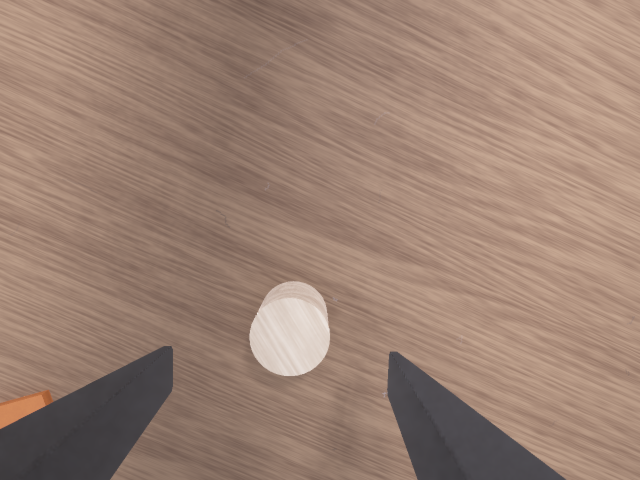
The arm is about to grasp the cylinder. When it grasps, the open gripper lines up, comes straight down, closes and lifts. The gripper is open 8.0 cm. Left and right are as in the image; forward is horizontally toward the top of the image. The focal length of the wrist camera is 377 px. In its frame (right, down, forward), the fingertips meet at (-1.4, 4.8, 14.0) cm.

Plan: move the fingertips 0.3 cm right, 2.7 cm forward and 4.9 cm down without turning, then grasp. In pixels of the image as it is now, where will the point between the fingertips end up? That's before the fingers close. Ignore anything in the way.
(295, 275)

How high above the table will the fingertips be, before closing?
1.1 cm

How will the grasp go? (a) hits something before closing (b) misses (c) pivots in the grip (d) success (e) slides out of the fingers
e

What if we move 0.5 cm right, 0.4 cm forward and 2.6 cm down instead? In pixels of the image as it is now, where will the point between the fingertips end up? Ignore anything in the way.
(296, 335)

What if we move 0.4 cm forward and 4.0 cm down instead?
(288, 325)

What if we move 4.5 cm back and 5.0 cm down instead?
(290, 411)

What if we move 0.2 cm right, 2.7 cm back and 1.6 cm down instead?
(289, 413)

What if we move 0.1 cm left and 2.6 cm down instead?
(284, 344)
